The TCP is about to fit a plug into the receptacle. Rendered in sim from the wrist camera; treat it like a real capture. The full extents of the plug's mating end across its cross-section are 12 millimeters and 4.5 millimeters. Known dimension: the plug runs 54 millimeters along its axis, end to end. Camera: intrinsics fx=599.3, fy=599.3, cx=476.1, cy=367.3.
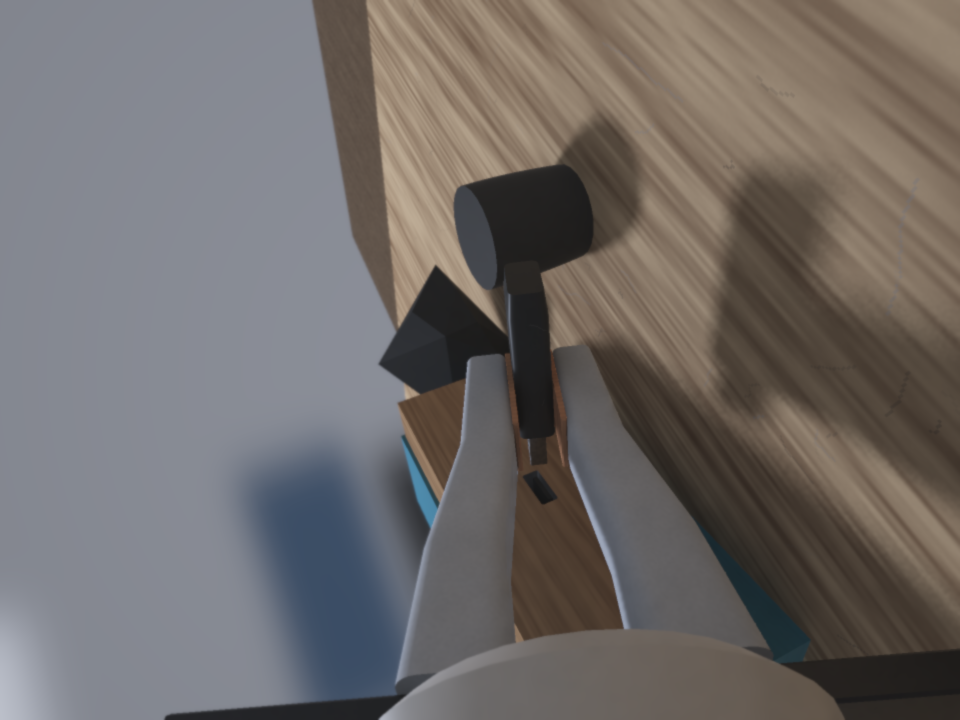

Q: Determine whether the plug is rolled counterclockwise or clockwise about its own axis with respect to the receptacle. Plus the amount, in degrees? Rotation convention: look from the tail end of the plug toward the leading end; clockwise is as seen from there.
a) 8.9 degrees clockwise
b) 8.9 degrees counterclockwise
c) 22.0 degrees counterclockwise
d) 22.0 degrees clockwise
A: d
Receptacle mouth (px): (539, 486)
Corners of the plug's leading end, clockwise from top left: (526, 435), (542, 434), (547, 464), (530, 466)
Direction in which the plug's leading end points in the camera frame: [0.12, 0.80, 0.59]
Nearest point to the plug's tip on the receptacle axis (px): (536, 449)
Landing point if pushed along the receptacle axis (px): (539, 487)
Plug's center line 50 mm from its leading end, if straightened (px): (524, 290)
